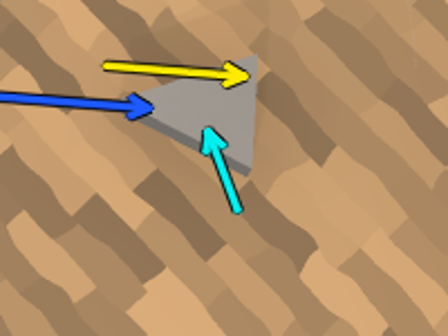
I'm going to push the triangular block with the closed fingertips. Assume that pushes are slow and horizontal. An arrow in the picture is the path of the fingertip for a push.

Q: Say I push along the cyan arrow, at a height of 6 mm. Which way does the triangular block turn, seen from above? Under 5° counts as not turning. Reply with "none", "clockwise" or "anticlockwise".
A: anticlockwise
